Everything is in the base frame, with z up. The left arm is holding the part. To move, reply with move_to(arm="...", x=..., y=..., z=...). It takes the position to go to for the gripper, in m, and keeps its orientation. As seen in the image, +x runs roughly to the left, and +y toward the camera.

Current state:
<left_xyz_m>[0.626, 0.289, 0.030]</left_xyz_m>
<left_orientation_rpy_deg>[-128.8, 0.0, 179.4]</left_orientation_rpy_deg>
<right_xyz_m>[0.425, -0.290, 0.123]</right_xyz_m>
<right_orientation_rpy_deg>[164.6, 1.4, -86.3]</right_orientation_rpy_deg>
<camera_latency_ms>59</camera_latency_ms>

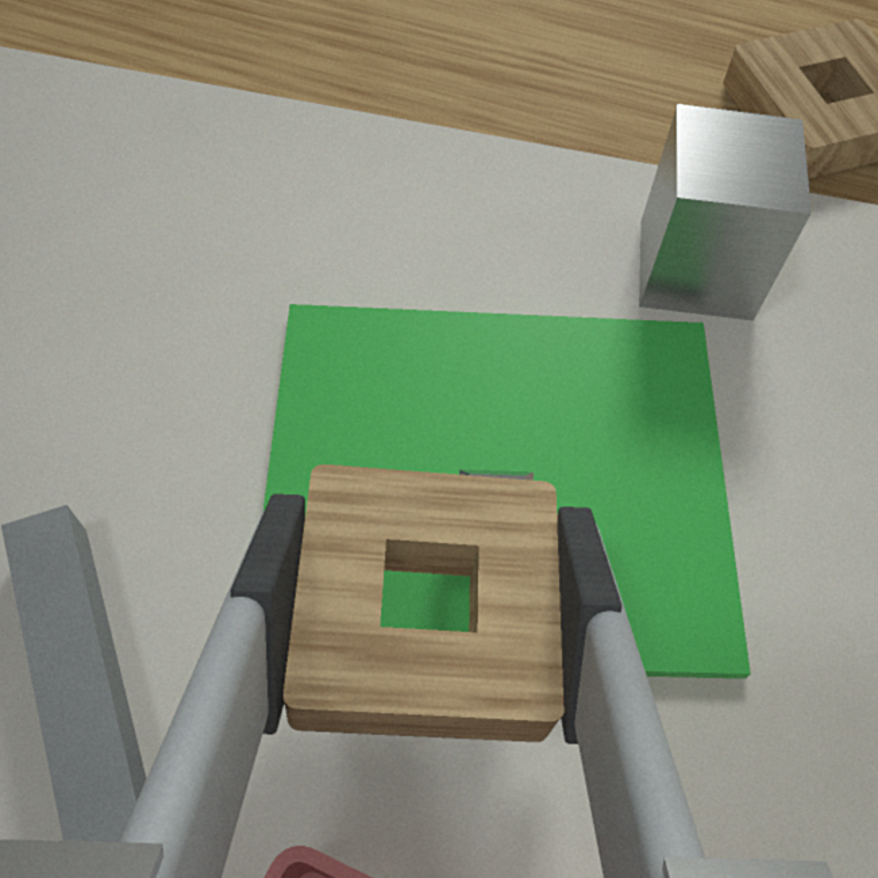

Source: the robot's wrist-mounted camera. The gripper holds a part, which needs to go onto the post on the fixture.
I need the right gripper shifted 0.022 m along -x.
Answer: move_to(arm="right", x=0.403, y=-0.290, z=0.123)
